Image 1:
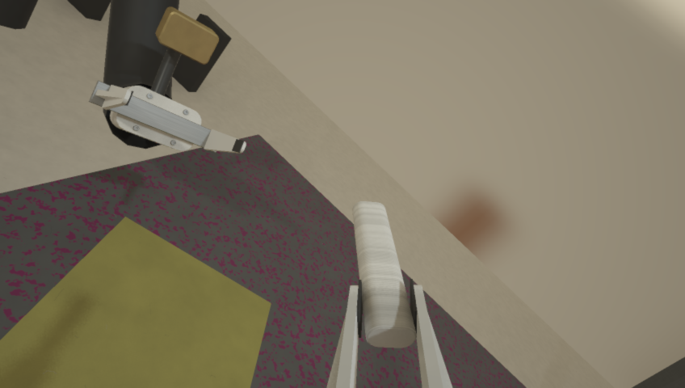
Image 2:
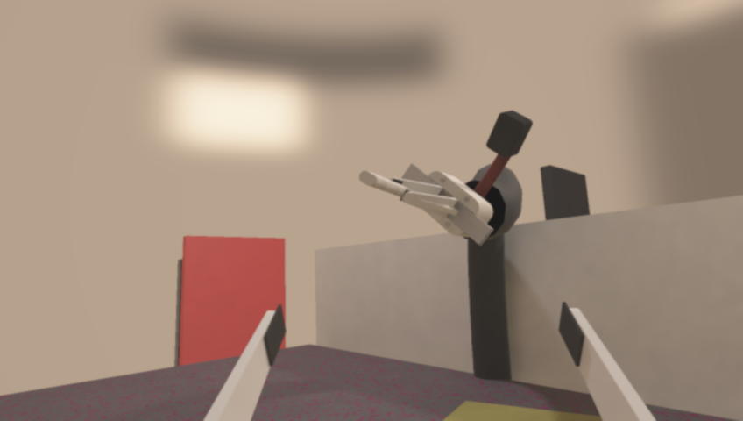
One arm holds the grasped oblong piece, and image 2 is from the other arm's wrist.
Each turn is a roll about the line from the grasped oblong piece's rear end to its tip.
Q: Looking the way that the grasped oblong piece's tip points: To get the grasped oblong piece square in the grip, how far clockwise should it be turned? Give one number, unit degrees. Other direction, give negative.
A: -10.6
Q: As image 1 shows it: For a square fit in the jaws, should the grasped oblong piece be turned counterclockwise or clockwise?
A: Counterclockwise
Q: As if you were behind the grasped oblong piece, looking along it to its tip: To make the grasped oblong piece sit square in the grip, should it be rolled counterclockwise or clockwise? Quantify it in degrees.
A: 10.6 degrees counterclockwise
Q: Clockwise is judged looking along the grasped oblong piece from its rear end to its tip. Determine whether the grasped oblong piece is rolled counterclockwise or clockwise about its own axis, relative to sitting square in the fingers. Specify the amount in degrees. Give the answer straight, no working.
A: 10.6 degrees clockwise
